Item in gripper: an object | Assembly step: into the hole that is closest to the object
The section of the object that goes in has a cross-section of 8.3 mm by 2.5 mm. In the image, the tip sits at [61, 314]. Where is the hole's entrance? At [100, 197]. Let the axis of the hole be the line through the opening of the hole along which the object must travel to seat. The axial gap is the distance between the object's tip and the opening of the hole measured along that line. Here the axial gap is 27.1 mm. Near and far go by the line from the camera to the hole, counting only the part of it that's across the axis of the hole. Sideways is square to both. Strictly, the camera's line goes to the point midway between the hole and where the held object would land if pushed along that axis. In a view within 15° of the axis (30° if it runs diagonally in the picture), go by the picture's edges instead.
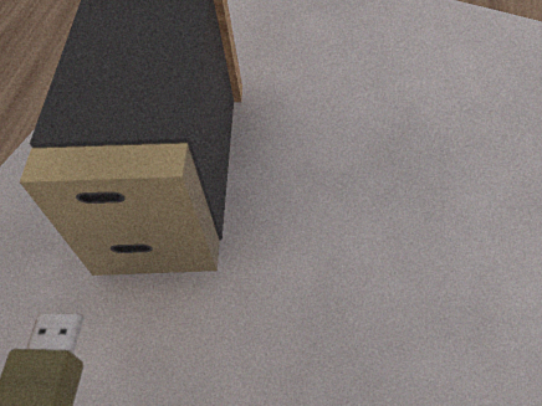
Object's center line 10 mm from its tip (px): [42, 374]
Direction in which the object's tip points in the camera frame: [0.02, -0.77, 0.63]
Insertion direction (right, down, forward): [-0.04, -0.77, 0.64]
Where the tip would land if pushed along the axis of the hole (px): [94, 185]
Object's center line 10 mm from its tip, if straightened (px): [46, 374]
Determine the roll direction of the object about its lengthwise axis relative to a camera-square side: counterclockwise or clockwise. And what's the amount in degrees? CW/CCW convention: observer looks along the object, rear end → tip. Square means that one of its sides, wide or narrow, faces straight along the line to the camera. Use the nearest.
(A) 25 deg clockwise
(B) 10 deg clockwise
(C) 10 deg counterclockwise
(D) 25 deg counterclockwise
D
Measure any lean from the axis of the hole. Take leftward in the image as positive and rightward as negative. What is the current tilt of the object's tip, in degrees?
-3°
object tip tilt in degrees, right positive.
3
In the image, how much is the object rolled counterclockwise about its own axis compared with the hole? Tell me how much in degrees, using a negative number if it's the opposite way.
0
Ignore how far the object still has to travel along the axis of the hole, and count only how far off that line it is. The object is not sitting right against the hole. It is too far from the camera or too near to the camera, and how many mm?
Too near to the camera, by 4.8 mm.
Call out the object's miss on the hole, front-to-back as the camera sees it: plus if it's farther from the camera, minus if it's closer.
-4.8 mm
